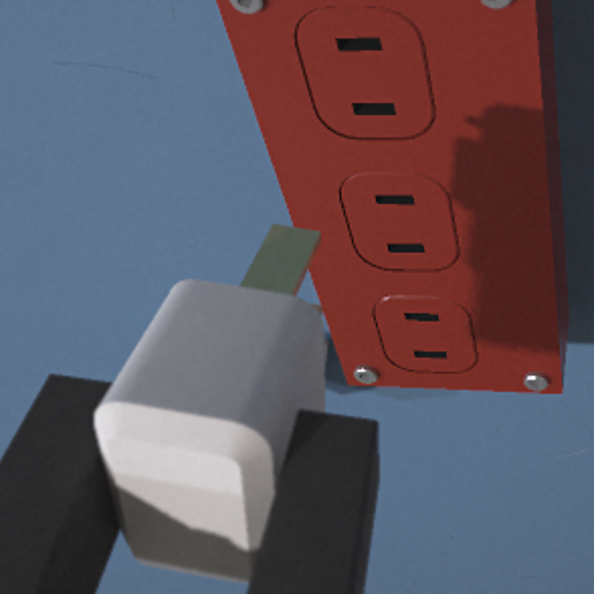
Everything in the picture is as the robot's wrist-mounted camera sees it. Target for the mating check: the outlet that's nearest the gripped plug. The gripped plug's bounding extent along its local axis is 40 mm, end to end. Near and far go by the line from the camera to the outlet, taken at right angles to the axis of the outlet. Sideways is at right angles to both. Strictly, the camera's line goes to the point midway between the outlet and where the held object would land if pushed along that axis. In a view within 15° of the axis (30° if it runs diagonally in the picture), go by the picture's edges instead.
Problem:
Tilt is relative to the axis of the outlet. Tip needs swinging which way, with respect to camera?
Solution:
Toward the camera.

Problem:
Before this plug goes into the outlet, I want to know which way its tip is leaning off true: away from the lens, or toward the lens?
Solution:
Away from the lens

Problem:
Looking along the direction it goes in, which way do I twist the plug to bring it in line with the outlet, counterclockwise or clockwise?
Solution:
Twist it 10° counterclockwise.

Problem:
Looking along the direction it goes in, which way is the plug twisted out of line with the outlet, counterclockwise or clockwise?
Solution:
It's twisted 10° clockwise out of line.

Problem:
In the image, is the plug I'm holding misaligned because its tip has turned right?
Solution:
Yes
